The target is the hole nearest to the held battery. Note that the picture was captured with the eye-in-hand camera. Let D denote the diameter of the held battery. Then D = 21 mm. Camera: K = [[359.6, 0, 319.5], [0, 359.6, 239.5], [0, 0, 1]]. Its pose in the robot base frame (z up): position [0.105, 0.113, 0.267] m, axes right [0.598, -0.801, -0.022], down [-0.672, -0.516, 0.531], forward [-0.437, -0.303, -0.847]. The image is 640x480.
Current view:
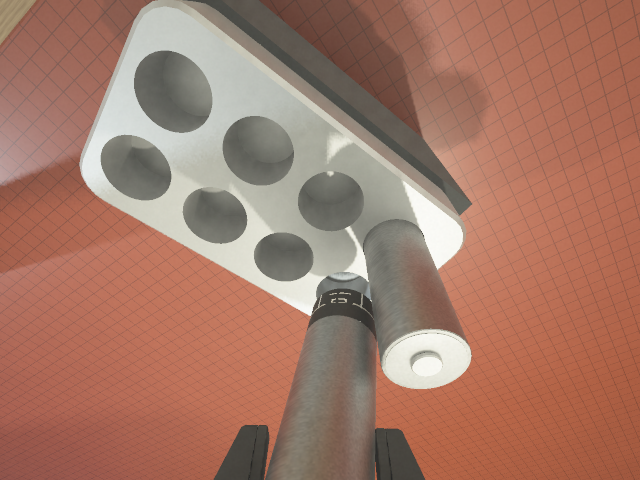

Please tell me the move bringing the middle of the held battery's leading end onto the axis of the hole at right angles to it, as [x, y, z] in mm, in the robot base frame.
[-6.2, -5.6, 0.0]
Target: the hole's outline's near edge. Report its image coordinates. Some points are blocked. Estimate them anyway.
[342, 271]
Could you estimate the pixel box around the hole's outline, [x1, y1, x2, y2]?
[315, 271, 372, 315]
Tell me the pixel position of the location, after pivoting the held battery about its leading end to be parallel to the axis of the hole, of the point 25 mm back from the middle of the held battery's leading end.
[347, 381]
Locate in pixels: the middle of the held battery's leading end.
[344, 314]
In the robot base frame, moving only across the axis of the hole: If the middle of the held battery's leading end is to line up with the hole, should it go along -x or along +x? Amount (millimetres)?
6 mm -x
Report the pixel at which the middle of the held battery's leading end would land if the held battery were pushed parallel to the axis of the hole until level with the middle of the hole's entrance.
[342, 277]
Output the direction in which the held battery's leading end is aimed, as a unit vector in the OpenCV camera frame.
[0.15, -0.43, 0.89]
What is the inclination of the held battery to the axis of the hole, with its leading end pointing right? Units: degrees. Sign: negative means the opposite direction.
+7
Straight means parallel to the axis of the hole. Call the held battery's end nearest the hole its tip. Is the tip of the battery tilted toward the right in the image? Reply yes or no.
yes
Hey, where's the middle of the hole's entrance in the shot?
[344, 294]
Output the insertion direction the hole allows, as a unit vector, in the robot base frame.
[0.00, 0.00, -1.00]
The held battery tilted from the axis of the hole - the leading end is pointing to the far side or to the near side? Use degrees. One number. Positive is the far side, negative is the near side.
+7
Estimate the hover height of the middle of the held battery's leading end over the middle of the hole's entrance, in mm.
20
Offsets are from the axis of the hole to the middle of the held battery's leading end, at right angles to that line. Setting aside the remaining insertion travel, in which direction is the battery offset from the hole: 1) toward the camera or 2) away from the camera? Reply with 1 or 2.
1
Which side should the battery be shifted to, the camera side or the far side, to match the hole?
The far side, 8 mm.
